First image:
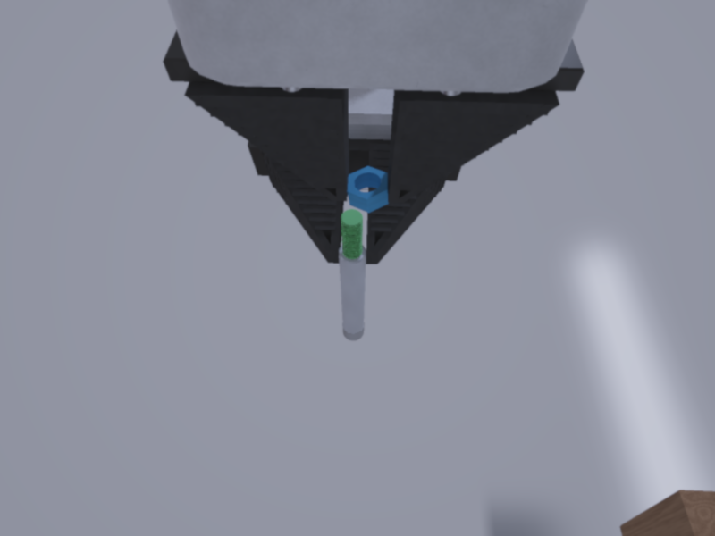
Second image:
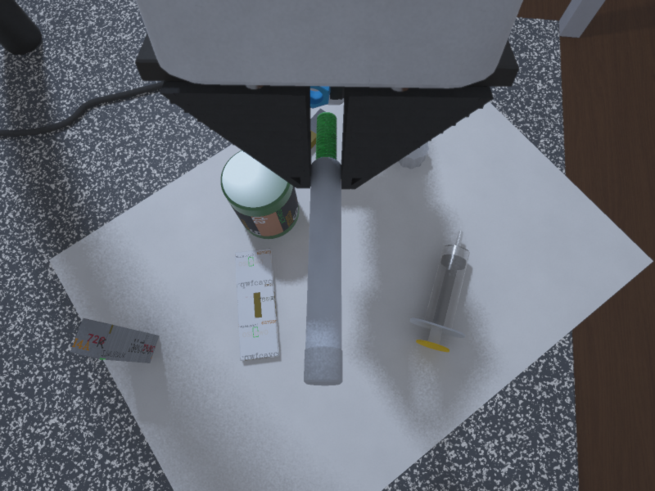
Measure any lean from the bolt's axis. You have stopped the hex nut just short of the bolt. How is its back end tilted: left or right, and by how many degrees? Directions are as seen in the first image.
Left, 6°
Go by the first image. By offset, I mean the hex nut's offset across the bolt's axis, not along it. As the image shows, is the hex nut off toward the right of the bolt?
Yes
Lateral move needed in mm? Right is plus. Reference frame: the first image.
-5.9 mm
